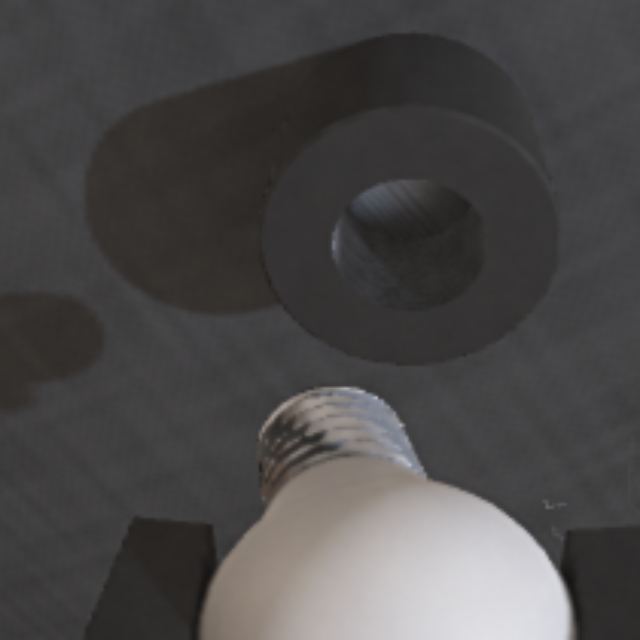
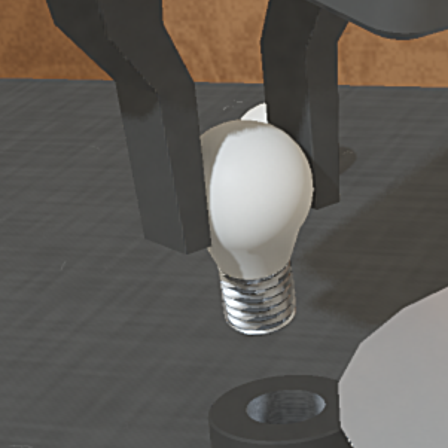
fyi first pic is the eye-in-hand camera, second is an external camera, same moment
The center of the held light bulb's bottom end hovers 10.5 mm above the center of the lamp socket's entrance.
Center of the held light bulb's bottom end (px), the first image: (331, 447)
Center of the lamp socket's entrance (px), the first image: (410, 247)
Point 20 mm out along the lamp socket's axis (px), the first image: (412, 402)
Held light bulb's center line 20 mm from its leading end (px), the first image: (372, 597)
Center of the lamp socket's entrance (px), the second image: (285, 406)
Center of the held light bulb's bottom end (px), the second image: (260, 314)
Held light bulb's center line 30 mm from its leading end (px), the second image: (241, 162)
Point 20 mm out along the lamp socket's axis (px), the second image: (275, 289)
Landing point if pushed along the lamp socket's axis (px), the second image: (266, 372)
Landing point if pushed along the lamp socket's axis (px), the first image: (338, 368)
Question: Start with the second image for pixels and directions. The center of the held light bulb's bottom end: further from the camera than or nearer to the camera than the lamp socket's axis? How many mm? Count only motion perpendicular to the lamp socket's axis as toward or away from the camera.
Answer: Further, 13.7 mm
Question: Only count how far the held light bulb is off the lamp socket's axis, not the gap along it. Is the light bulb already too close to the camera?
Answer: No
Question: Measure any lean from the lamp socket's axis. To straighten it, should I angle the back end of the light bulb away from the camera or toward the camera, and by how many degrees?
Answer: Away from the camera, 16 degrees
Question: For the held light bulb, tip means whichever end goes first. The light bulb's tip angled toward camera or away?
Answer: away
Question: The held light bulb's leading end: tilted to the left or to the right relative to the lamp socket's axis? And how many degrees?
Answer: Right, 1°
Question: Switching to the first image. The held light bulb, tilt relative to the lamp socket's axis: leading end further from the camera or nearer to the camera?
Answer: Further
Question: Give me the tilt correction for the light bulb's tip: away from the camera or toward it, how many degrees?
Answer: Toward the camera, 13°
